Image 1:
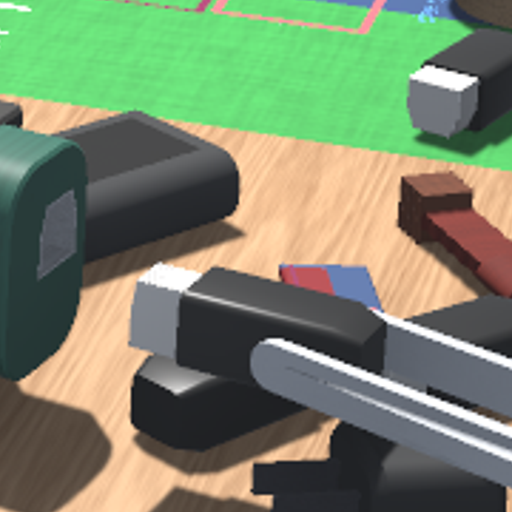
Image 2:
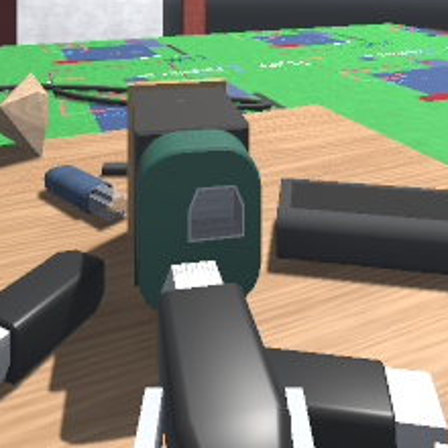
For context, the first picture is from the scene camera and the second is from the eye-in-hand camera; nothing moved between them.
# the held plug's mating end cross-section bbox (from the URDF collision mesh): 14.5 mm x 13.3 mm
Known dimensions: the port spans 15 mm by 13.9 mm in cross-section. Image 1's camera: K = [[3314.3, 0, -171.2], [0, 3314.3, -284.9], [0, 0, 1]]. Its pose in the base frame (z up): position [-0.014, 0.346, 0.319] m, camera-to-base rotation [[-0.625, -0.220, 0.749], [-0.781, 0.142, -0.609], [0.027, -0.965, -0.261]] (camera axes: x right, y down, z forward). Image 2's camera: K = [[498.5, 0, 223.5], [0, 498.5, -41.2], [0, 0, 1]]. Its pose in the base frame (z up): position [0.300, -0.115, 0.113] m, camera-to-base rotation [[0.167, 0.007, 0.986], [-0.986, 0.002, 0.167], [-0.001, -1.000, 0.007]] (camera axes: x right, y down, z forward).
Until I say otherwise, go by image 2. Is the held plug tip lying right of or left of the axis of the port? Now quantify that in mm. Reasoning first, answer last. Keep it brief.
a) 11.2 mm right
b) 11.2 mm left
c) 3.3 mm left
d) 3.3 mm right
Tip at [192, 290], port at [216, 212]
Gap along the axis ≈ 24.7 mm
Pushed straight in, it lands at [181, 234]
Its miss has a component of 39.8 px left
Scale that way ≈ 3.56 px/mm
Offset = 39.8 / 3.56 = 11.2 mm
Answer: b
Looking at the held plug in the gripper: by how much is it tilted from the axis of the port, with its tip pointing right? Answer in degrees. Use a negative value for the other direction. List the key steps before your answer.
Tip at [192, 290]
30 mm back along its center line: [217, 399]
If it were straight, that would be at [214, 399]
The difference has a component of 3.7 px right
At about 5.86 px/mm, that's 3.7 / 5.86 = 0.6 mm
Its back end leans asin(0.6 / 30) = 1° that way, so its tip points left
Answer: -1
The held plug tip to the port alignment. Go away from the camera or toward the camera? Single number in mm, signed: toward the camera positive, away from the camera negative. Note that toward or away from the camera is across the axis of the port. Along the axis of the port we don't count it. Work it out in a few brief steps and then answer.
Image 2: tip at [192, 290], port at [216, 212]
Image 1: tip at [144, 302], port at [58, 231]
Let g be the gap along the axis, d the offset away from image 2's camera, and s the offset to the right in image 2
s ≈ -11.2 mm
In image 2 it looks 13.1 mm out along the axis: 0.47 g + 0.88 d + 0.06 s = 13.1
In image 1 it looks 20.0 mm out along the axis: 0.92 g + 0.26 d + 0.3 s = 20.0
Solving: g = 24.7 mm, d = 2.5 mm
Answer: 2.5
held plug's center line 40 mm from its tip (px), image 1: [334, 350]
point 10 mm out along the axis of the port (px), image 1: [102, 243]
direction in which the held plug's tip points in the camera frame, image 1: [-0.87, -0.15, 0.47]
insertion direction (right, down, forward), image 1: [-0.86, -0.16, 0.49]
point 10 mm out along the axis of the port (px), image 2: [223, 231]
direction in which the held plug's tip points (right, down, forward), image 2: [-0.21, 0.01, 0.98]
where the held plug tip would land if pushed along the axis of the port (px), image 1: [34, 272]
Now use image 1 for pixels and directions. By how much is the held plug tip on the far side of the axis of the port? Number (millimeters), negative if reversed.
-6.8
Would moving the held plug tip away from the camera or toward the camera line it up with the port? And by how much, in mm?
away, 6.8 mm
